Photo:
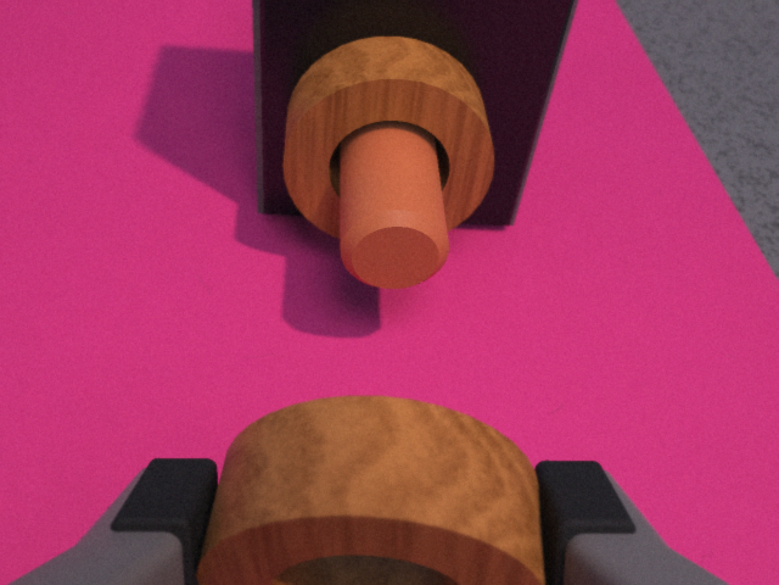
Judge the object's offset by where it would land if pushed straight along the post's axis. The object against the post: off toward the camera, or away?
toward the camera

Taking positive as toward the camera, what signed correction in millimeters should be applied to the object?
-3.3 mm

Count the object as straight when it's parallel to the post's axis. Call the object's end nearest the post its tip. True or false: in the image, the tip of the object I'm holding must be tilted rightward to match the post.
False

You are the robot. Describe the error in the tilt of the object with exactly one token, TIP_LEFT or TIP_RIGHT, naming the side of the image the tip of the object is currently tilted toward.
TIP_RIGHT

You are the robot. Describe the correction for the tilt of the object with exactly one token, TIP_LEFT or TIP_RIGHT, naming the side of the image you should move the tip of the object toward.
TIP_LEFT

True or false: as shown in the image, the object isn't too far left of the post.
False

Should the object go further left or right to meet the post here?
right
